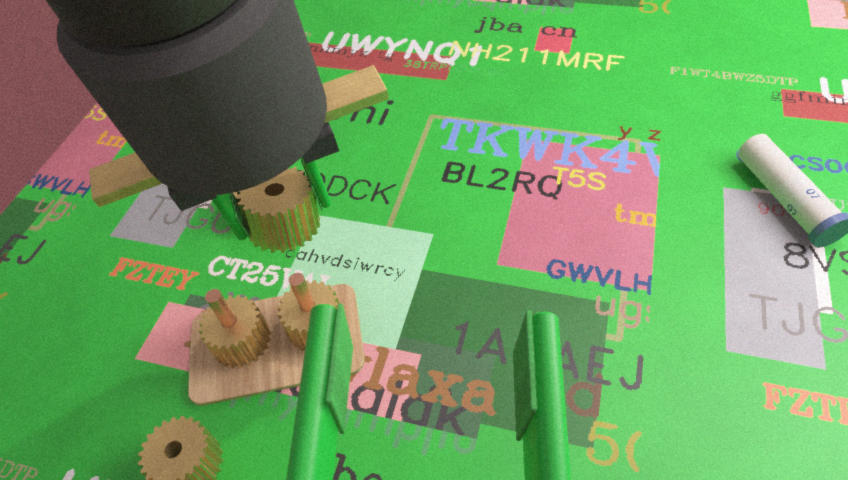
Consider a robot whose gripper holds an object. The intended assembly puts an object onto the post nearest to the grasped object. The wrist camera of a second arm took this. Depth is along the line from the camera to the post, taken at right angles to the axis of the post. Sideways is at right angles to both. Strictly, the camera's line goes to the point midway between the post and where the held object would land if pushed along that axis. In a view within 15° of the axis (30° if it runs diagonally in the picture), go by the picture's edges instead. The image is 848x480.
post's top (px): x=296, y=279
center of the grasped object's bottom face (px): x=284, y=226
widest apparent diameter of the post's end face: 16 px
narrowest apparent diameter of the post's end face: 12 px
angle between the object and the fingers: 12°
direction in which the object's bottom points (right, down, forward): [0.02, 0.70, 0.72]
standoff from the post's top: 41.3 mm
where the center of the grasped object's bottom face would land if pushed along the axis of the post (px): x=304, y=276
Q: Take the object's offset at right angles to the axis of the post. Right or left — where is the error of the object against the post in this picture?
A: Right
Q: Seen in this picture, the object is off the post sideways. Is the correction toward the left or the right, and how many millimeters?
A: Toward the left, 4.3 mm
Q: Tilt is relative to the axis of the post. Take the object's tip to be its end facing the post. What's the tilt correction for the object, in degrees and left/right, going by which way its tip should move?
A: 6° right
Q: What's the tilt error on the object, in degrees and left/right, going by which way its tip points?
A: 6° left
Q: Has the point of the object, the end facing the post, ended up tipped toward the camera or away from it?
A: Toward the camera
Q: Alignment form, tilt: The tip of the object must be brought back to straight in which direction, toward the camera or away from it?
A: The tip must be brought back 4° away from the camera.
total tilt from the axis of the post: 7°
